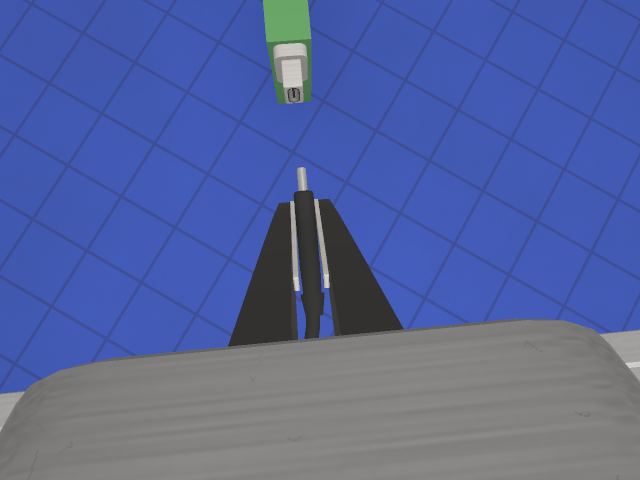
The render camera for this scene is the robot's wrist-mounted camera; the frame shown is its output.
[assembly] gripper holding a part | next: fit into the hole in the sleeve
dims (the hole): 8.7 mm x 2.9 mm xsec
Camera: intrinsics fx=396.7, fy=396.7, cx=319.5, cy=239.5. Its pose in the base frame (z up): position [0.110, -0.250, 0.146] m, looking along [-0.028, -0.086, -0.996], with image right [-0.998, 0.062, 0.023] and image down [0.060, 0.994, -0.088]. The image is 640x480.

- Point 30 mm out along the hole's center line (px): (302, 193)
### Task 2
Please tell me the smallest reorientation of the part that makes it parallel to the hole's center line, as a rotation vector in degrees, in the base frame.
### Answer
[0, 0, 0]
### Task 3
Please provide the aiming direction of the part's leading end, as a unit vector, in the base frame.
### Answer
[0.03, -1.00, 0.00]
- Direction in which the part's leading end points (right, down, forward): [-0.09, -0.99, 0.09]
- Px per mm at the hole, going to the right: 3.3
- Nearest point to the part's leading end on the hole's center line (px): (301, 174)
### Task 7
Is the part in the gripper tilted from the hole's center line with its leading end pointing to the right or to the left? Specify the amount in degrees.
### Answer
0.0 degrees
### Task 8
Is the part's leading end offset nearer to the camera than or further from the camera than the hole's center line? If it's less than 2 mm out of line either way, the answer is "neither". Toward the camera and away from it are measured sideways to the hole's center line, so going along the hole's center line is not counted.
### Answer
Nearer
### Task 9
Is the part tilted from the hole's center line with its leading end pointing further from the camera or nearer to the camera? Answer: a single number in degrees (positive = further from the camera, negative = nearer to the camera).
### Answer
0.0
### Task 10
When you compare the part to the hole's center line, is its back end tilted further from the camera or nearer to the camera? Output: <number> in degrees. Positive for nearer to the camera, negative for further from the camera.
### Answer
0.0
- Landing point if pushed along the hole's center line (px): (294, 89)
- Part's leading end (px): (301, 170)
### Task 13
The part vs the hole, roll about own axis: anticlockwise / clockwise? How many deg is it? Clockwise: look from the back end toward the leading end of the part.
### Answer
0.0 degrees
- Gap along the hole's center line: 24.2 mm
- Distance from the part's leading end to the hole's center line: 3.6 mm
